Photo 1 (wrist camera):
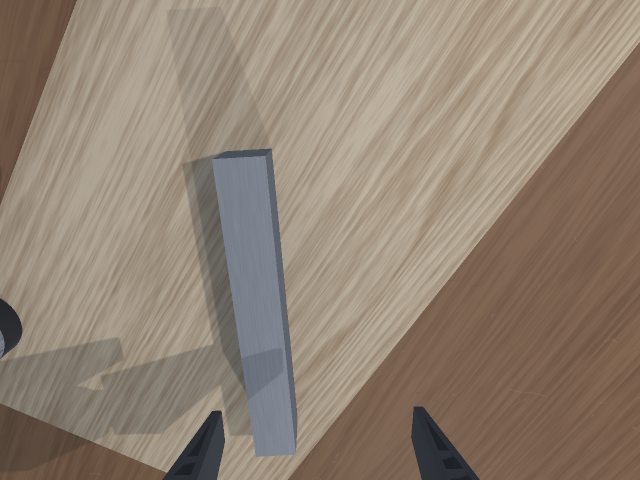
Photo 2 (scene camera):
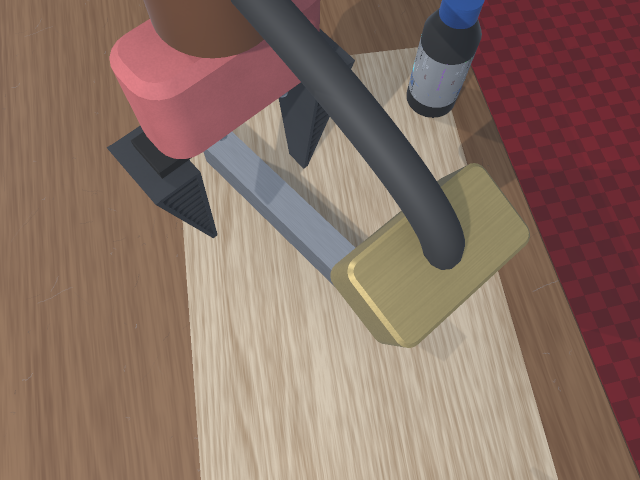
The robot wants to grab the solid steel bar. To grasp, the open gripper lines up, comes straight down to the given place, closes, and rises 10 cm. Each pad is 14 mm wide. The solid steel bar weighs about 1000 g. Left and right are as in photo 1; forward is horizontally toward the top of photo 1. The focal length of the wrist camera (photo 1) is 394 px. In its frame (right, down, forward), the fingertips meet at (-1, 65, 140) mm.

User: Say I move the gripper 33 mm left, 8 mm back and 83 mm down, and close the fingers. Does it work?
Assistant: Yes

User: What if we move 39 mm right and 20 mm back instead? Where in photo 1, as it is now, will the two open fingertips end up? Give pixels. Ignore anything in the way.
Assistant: (333, 467) and (512, 463)
